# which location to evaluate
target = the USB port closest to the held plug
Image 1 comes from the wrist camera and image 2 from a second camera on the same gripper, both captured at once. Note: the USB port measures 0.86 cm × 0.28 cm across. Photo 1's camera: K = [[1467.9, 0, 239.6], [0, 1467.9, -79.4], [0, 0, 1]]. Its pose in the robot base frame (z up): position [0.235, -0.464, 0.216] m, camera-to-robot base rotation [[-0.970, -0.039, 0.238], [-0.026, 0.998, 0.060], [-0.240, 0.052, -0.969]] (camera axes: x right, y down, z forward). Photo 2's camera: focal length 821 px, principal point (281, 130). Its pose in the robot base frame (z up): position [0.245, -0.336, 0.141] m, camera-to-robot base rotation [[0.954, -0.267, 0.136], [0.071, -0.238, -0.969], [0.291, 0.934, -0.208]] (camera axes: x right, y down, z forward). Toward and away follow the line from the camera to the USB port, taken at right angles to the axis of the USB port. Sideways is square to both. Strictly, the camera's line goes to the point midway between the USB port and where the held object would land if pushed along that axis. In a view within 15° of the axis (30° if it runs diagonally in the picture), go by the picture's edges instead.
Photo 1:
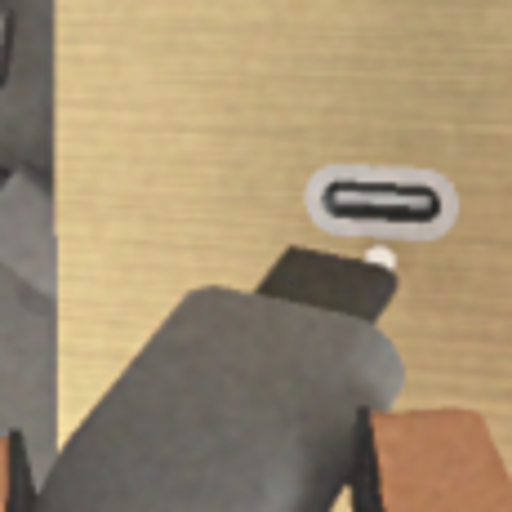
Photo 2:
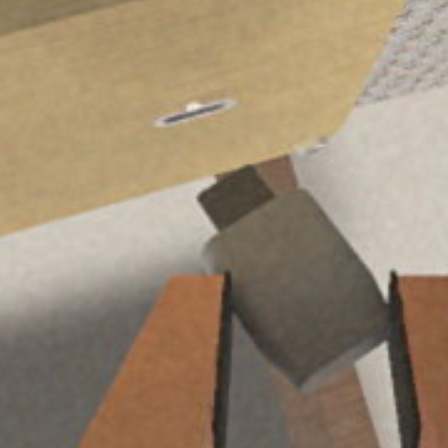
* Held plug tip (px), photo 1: (341, 268)
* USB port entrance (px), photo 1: (380, 201)
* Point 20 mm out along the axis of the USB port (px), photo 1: (329, 284)
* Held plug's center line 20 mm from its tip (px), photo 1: (185, 491)
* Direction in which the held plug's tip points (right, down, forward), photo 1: [0.47, -0.42, 0.78]
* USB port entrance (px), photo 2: (195, 112)
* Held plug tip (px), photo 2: (224, 182)
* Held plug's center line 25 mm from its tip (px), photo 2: (339, 345)
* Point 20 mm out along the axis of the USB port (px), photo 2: (239, 263)
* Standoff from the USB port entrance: 10.0 mm
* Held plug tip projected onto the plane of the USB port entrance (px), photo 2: (202, 106)
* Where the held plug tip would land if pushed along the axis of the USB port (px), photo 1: (365, 228)
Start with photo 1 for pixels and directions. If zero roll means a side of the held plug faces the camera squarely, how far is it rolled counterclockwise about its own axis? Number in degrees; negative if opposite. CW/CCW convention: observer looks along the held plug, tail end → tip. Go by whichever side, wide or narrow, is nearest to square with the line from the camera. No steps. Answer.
33
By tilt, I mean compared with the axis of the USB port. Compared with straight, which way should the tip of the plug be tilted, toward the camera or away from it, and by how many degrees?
Away from the camera, 27°
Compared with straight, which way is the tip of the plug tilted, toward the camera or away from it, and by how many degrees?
Toward the camera, 27°
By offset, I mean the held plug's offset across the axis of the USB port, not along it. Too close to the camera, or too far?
Too far.
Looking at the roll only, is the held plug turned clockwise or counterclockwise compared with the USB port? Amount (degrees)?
0 degrees
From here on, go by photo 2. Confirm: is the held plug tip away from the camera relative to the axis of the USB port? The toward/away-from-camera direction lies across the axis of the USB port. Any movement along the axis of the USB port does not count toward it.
No
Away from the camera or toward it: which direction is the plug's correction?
Away from the camera.
